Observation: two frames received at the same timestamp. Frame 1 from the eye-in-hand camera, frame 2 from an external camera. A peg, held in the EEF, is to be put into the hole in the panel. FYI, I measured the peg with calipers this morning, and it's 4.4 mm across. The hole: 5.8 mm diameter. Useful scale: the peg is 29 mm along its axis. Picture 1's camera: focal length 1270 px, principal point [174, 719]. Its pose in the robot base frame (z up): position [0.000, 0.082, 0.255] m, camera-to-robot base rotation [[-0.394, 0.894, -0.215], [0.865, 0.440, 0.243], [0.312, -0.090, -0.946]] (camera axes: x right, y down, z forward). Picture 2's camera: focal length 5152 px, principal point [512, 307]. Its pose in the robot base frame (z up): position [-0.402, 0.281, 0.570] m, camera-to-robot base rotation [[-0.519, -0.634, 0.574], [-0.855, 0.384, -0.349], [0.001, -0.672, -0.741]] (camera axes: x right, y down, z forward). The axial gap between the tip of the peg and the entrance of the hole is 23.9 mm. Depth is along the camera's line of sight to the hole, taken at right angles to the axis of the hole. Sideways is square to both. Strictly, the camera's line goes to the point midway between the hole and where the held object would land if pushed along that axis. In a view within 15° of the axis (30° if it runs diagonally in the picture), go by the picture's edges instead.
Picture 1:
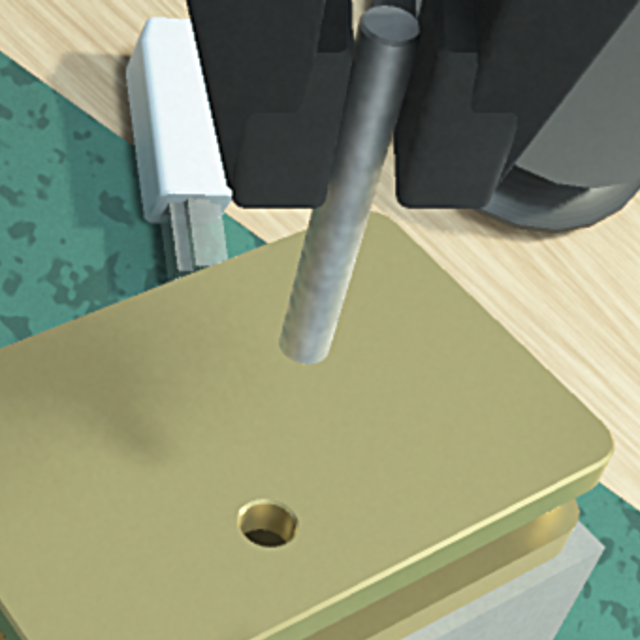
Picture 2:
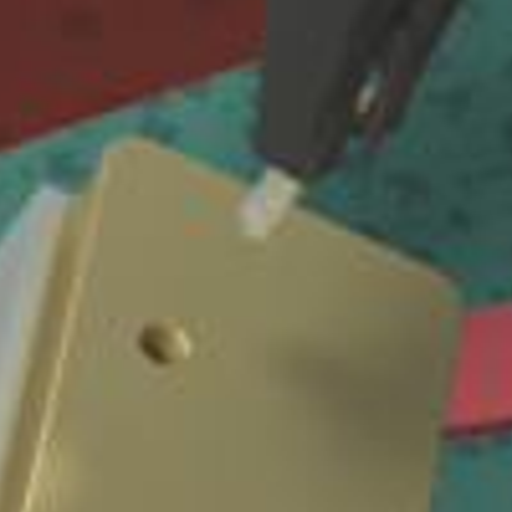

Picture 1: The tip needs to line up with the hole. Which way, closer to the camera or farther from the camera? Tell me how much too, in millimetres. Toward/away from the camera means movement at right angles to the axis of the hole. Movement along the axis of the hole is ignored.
farther, 0.1 mm
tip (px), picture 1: [303, 347]
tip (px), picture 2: [255, 224]
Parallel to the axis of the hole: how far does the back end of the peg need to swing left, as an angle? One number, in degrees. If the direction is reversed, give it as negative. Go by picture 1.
+3
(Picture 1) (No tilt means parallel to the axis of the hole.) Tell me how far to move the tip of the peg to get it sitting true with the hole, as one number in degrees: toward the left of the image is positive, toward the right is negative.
-3°
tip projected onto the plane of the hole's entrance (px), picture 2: [161, 342]
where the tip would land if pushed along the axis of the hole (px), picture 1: [268, 523]
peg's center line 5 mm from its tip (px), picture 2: [273, 198]
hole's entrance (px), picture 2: [163, 343]
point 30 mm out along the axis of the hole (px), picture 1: [313, 290]
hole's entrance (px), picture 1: [267, 523]
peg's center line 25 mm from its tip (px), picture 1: [376, 79]
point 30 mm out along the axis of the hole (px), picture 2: [281, 192]
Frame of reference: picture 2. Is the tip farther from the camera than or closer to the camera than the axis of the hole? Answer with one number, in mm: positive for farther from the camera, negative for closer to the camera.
-0.1
